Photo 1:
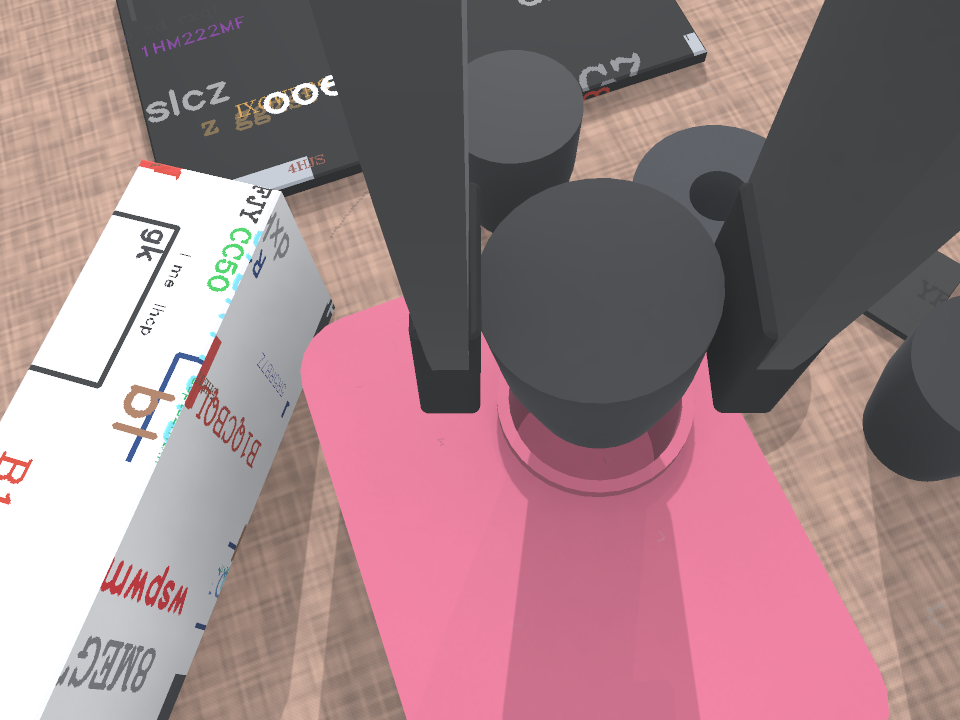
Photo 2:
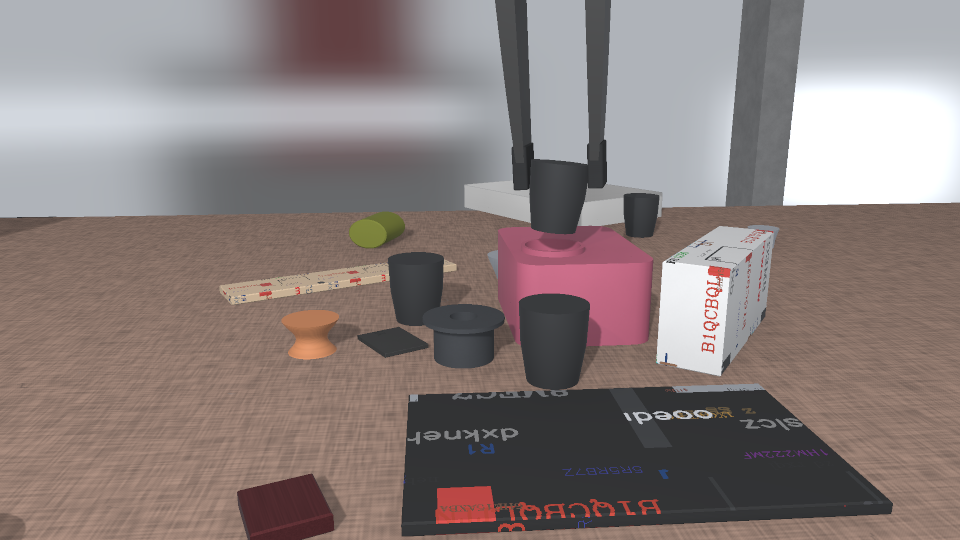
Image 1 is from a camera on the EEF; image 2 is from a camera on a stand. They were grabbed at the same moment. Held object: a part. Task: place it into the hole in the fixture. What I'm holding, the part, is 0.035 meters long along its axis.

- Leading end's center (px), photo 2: [553, 229]
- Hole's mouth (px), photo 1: [594, 396]
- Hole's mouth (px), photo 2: [552, 244]

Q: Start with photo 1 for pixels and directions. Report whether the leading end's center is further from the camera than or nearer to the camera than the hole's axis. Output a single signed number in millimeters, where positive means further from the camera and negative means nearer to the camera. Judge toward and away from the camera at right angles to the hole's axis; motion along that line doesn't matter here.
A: 0.0

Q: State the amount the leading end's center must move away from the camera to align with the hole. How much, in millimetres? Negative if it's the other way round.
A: 0.0
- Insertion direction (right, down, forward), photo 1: [0.05, 0.40, 0.92]
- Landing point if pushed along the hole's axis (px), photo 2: [552, 244]
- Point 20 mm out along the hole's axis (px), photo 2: [553, 207]
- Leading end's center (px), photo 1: [597, 378]
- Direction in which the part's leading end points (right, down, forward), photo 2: [-0.09, 0.97, 0.22]
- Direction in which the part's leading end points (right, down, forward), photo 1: [0.13, 0.35, 0.93]
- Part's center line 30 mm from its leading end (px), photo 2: [559, 172]
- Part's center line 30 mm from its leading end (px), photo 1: [597, 301]

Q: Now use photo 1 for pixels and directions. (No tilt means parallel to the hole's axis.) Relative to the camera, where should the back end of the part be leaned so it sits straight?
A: Away from the camera

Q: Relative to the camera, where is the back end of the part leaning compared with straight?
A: Toward the camera

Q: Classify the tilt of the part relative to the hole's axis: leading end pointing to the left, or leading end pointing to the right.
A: Right
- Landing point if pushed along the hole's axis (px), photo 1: [594, 396]
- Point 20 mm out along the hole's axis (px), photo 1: [604, 348]
